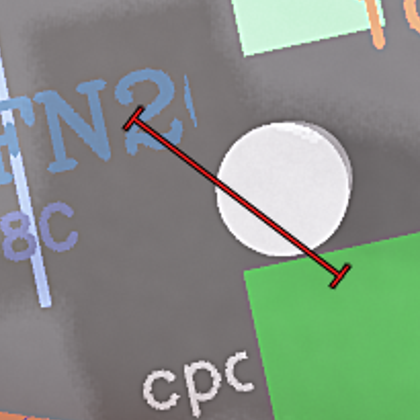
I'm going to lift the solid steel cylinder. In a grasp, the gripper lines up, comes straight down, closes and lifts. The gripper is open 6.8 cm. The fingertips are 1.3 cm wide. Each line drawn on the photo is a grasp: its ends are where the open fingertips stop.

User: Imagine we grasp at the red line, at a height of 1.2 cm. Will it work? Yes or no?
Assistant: Yes
